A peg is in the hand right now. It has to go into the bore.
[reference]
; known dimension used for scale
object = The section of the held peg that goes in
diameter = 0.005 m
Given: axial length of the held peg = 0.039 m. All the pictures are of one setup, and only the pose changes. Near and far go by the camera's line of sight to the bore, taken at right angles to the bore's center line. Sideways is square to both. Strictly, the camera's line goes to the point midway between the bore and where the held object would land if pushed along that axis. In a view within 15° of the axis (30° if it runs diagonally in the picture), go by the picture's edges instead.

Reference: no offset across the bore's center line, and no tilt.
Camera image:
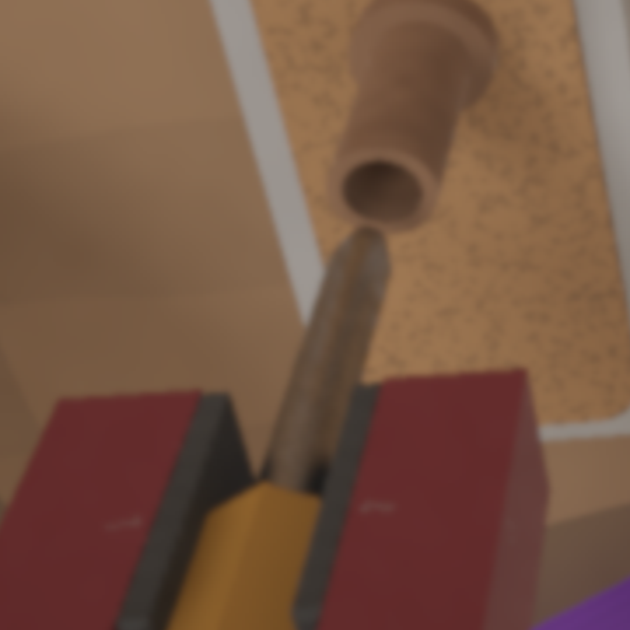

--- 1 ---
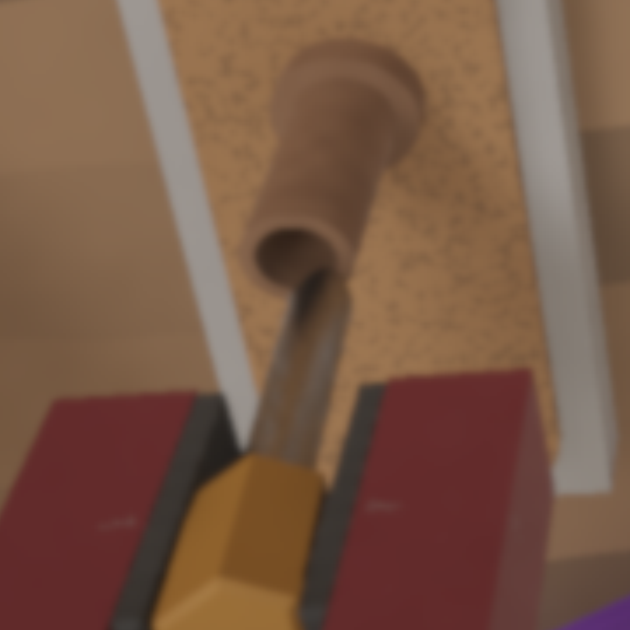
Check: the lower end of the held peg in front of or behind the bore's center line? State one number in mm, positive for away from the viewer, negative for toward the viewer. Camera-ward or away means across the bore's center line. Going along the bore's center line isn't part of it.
1.3

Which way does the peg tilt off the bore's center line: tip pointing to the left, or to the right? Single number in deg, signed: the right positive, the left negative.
-1.6

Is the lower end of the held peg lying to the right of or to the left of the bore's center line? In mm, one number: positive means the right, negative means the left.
2.8

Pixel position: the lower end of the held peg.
(326, 284)

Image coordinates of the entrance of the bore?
(296, 259)

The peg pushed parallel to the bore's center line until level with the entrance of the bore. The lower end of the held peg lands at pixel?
(327, 279)

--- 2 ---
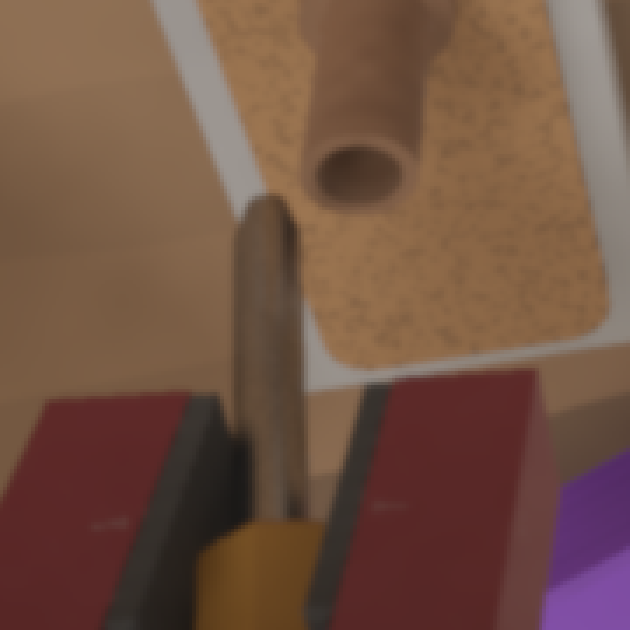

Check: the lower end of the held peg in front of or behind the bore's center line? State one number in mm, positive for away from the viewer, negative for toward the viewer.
2.7

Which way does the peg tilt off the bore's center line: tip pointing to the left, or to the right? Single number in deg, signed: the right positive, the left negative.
-8.3

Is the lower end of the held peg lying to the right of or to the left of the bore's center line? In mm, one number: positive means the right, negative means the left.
-6.6

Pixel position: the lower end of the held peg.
(266, 204)

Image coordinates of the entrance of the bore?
(359, 175)

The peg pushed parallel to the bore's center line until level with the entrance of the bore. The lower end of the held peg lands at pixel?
(268, 193)

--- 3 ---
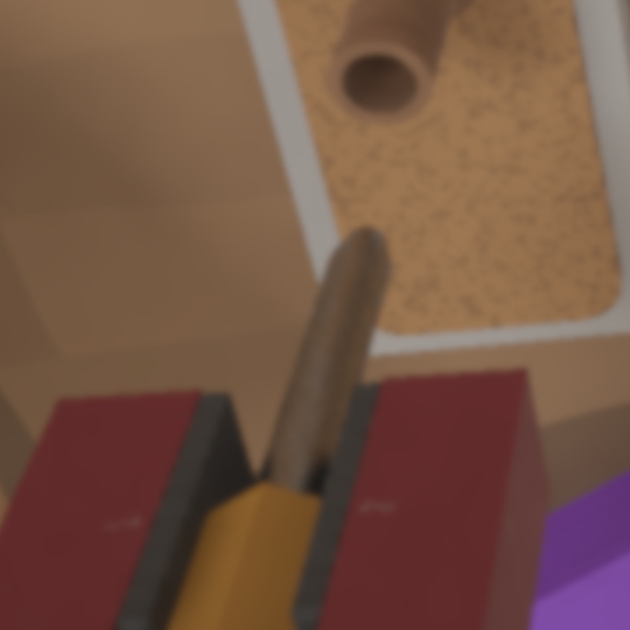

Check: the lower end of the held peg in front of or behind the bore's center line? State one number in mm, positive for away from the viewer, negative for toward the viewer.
0.8

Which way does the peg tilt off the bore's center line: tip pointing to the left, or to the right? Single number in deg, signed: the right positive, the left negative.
0.8

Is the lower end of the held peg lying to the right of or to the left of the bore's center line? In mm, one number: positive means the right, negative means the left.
2.6

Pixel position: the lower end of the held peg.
(367, 240)

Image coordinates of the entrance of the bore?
(379, 84)

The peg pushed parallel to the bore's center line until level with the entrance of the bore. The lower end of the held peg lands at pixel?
(407, 98)

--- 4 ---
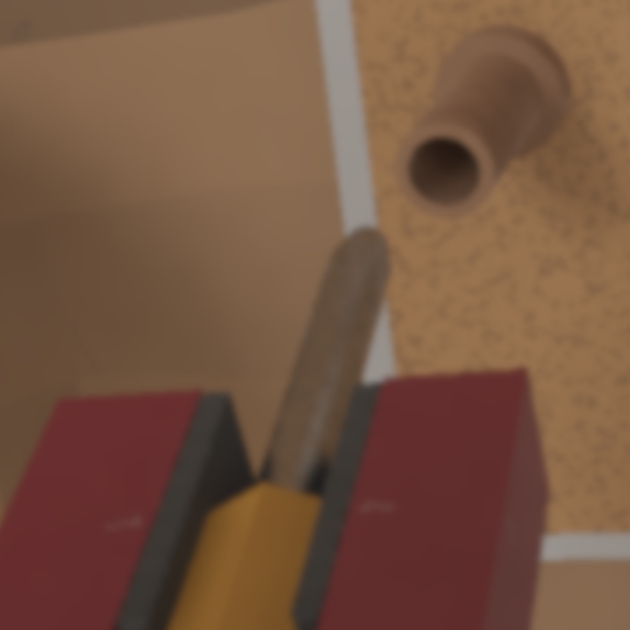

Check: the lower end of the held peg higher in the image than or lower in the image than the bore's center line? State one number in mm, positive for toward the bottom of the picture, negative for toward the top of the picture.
-2.3

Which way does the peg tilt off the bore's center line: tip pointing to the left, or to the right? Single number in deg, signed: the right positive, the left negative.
-6.3

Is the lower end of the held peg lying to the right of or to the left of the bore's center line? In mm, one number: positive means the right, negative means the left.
-0.4

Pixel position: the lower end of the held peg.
(367, 240)

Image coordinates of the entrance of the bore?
(444, 171)

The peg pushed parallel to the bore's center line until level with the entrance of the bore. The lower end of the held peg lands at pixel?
(438, 146)

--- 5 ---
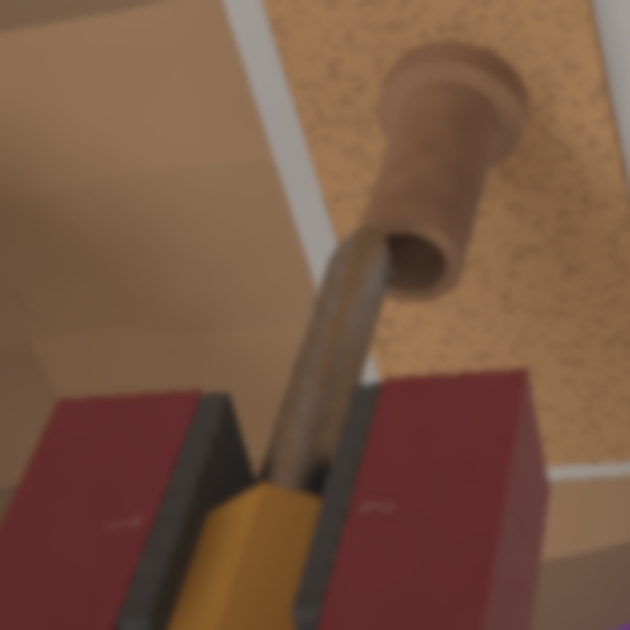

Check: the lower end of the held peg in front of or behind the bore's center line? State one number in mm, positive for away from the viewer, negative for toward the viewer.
-3.5

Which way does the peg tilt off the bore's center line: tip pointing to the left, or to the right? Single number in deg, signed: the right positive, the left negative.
-1.3

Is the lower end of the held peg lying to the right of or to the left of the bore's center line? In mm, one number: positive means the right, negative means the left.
-3.5

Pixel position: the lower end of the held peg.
(367, 240)

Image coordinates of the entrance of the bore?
(406, 262)

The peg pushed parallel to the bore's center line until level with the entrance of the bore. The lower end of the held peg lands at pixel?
(374, 221)

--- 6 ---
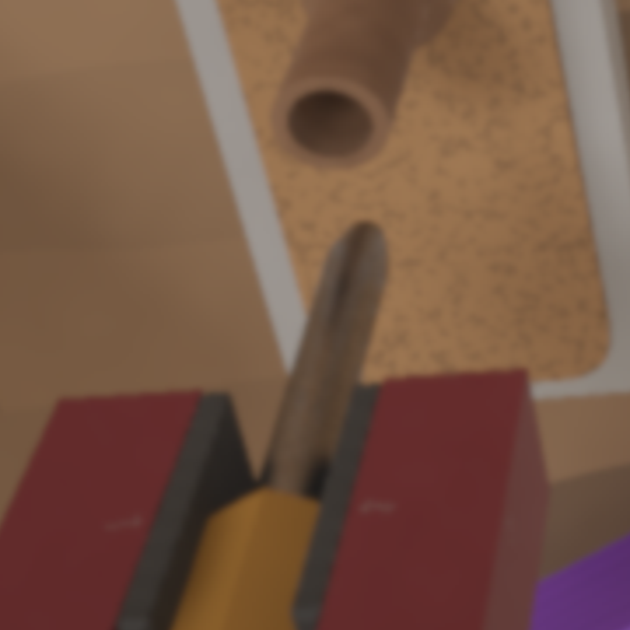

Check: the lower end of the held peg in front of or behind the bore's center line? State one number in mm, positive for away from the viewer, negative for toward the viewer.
8.3

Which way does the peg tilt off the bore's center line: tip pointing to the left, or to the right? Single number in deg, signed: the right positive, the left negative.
-0.8

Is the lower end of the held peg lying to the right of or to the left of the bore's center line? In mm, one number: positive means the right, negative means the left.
5.2

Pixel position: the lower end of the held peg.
(365, 234)

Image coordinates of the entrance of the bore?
(330, 124)

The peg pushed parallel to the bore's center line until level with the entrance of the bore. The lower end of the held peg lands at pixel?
(370, 219)

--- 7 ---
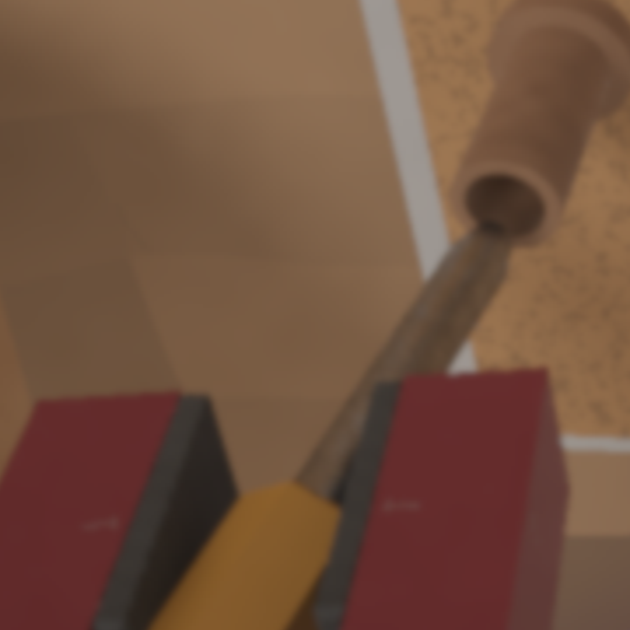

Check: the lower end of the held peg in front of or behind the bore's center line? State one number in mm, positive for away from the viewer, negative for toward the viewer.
1.3

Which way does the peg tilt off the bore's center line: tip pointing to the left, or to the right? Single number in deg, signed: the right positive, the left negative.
9.4

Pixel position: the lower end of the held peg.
(495, 235)

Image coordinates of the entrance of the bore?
(505, 205)

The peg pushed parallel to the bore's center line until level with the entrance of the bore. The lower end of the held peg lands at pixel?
(502, 217)
